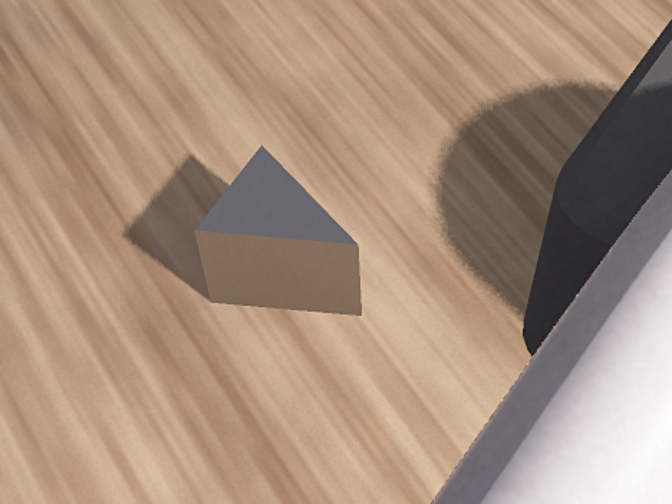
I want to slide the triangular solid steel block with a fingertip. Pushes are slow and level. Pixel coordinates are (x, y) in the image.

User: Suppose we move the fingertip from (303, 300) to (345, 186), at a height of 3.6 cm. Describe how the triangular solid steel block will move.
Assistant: It slides, and turns counterclockwise by about 60° (seen from above).
